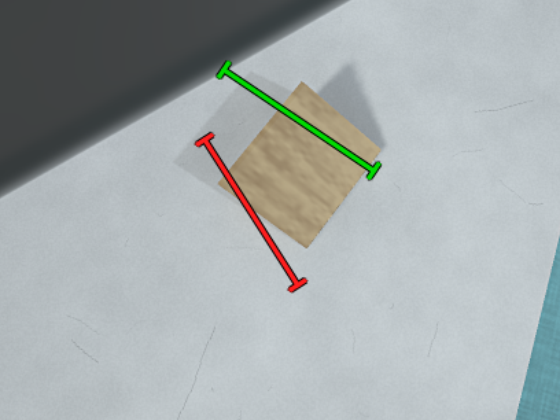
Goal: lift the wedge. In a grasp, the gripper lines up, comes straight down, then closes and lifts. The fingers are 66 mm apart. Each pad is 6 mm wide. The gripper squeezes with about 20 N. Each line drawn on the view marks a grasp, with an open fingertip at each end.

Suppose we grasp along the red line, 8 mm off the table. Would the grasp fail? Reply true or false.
true
